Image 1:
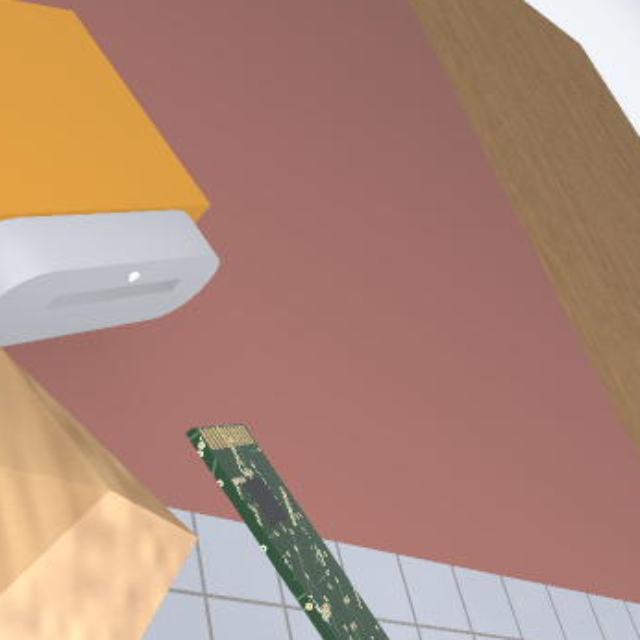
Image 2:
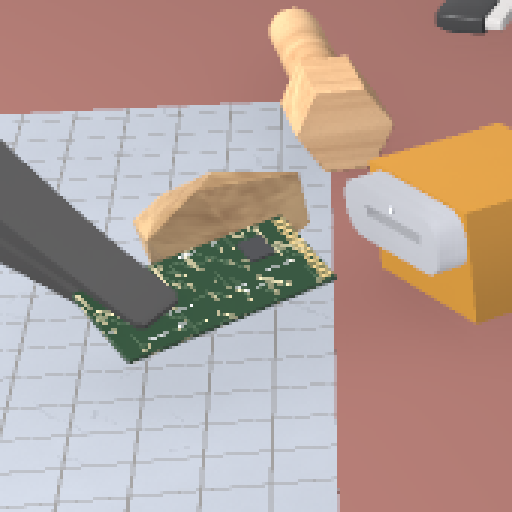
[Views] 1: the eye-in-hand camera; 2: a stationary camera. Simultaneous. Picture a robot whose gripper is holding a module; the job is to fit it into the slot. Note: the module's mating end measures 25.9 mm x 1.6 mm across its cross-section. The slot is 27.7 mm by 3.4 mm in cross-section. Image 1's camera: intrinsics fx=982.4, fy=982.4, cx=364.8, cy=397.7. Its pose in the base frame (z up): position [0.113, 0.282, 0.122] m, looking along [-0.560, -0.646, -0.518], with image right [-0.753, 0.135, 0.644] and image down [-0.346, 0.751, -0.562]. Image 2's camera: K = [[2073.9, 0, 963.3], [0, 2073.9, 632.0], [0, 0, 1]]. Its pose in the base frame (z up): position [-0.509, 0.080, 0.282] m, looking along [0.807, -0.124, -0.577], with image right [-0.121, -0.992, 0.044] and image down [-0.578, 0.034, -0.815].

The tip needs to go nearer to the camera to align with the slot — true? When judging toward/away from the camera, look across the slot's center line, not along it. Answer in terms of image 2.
No
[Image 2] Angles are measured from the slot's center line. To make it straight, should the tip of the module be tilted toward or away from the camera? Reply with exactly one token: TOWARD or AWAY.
TOWARD
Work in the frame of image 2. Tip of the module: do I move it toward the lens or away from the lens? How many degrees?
Toward the lens, 2°
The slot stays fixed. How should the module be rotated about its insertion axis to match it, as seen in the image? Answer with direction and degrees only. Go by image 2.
counterclockwise 25 degrees
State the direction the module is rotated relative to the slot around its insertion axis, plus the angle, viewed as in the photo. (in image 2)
clockwise, 25°
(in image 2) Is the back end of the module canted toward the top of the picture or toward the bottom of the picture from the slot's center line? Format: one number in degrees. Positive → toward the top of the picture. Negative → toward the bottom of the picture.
-4
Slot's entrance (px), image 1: x=117, y=293
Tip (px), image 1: x=216, y=427
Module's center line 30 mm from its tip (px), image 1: x=327, y=591
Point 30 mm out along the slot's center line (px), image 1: x=222, y=447
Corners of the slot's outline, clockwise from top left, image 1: x=55, y=296, x=181, y=278, x=170, y=291, x=44, y=310
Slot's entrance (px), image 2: x=393, y=224
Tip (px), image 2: x=309, y=247
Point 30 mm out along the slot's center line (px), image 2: x=300, y=253
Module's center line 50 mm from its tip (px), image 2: x=148, y=310
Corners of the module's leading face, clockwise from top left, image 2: x=281, y=214, x=337, y=276, x=337, y=280, x=281, y=218
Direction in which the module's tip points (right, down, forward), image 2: [0.66, -0.45, 0.60]
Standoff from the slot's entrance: 27.1 mm
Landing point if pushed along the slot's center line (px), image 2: x=393, y=221
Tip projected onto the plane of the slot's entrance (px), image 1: x=122, y=288
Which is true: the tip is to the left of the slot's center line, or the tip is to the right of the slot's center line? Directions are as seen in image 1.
Right
